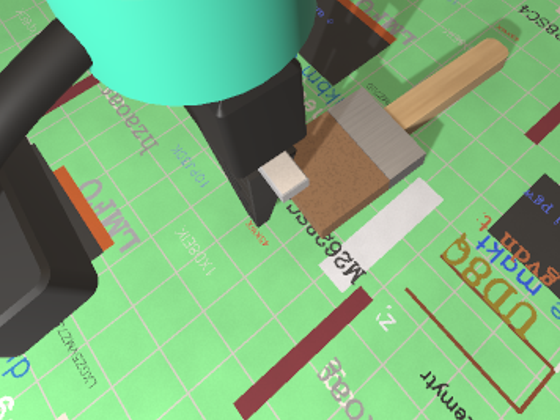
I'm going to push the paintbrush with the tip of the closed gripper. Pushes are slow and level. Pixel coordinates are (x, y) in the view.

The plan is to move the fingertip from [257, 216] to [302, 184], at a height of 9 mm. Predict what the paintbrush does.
It slides along with almost no turn.
